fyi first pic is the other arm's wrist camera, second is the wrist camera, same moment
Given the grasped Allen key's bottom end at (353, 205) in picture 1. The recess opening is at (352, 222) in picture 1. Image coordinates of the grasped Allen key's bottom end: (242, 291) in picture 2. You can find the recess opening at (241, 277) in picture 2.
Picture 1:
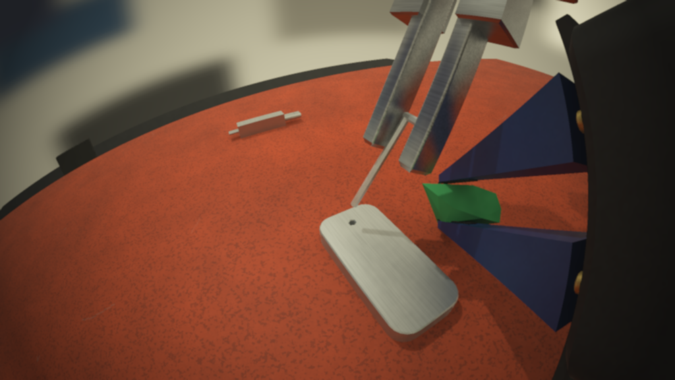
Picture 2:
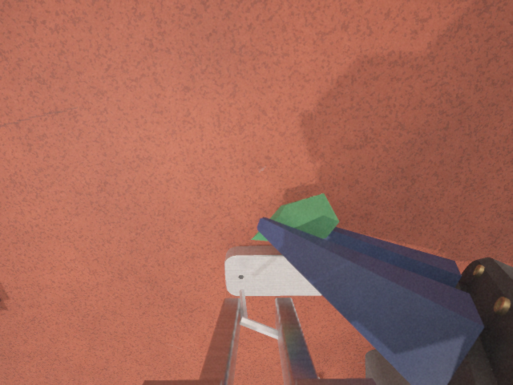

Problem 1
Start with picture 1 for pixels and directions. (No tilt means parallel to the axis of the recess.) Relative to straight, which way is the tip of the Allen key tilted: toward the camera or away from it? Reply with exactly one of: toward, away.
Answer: toward
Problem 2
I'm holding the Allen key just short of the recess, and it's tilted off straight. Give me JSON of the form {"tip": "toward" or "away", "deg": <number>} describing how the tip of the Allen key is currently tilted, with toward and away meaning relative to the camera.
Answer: {"tip": "toward", "deg": 14}
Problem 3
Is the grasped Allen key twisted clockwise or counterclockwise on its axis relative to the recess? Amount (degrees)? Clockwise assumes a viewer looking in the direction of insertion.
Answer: Hard to tell from this view: somewhere between 29° clockwise and 16° counterclockwise. A closer look or another angle would help.
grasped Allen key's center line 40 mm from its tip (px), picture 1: (402, 123)
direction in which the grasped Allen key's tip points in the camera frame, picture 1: [-0.46, 0.81, 0.36]
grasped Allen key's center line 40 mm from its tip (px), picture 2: (244, 318)
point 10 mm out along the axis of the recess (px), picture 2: (240, 291)
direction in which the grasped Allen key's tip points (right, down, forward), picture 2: [-0.07, 0.11, 0.99]
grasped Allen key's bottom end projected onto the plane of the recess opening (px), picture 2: (242, 277)
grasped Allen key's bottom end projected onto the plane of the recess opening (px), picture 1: (353, 223)
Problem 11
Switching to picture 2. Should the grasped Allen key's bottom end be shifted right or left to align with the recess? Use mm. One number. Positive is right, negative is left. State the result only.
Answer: -1
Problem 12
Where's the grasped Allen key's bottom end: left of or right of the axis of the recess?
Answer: right
